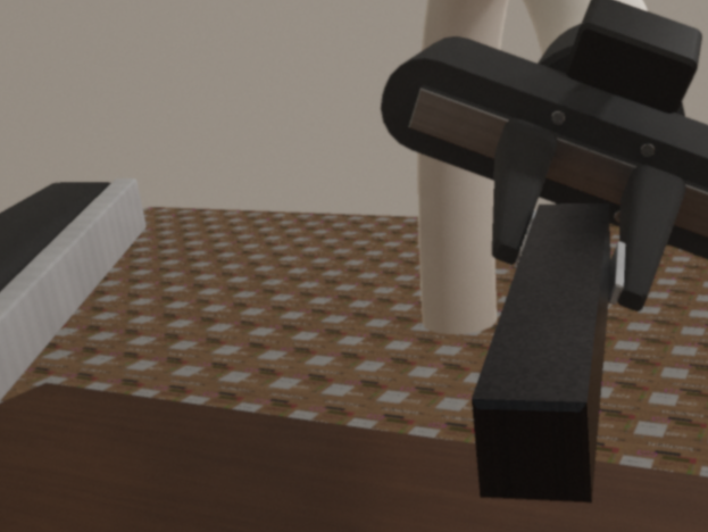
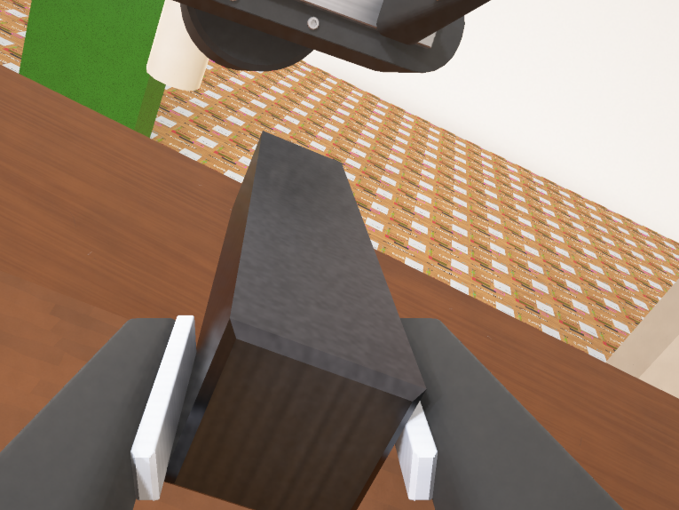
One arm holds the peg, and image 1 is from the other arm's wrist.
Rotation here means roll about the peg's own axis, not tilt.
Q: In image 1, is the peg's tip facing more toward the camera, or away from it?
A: Toward
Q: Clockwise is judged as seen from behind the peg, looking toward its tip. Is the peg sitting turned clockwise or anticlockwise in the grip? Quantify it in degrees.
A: 22° clockwise
